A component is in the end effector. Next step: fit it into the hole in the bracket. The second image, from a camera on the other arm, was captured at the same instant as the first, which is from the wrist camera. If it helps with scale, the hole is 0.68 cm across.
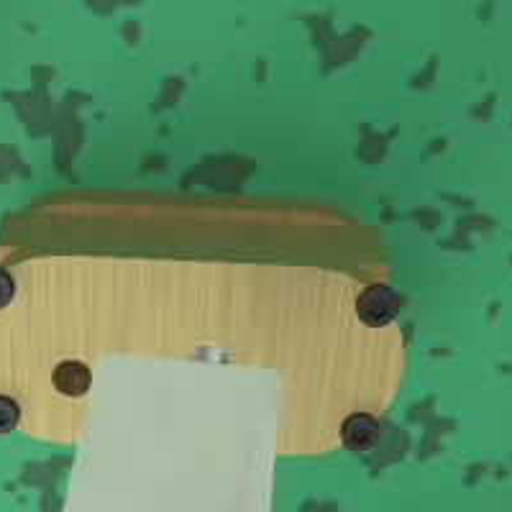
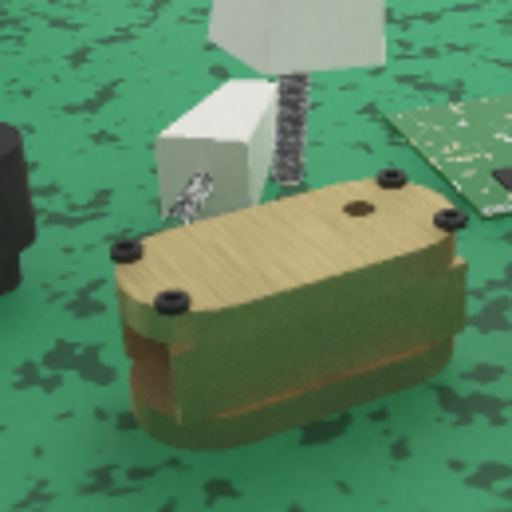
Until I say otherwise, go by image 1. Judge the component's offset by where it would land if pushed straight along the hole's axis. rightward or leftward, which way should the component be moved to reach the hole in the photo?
leftward
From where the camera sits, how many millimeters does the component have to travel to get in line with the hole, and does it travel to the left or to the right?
20.6 mm, to the left
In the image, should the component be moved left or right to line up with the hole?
Left
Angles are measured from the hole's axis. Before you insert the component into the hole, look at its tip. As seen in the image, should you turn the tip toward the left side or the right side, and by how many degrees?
The left side, 7 degrees
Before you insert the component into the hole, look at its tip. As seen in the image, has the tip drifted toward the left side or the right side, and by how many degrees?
The right side, 7 degrees
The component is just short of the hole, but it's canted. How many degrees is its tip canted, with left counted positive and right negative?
-7°
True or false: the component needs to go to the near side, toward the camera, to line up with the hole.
False
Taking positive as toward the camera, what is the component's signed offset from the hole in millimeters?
+15.3 mm
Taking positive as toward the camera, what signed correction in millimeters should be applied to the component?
-15.3 mm
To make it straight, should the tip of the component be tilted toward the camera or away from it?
The tip should be tilted 2° away from the camera.
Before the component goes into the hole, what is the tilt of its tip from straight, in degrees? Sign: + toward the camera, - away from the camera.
+2°
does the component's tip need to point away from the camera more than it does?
yes
